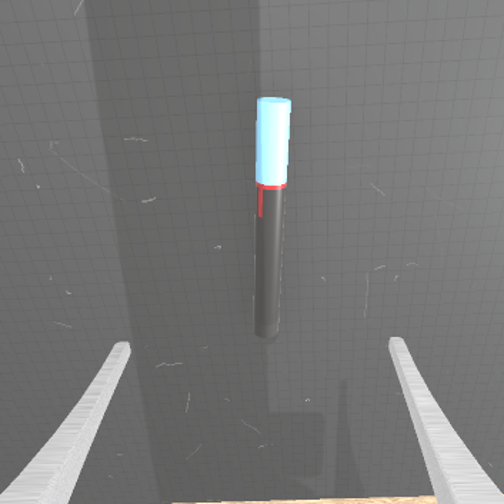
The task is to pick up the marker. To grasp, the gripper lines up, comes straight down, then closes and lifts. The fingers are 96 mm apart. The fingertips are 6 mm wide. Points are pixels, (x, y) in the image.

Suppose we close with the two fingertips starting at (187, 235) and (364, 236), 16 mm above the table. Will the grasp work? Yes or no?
No
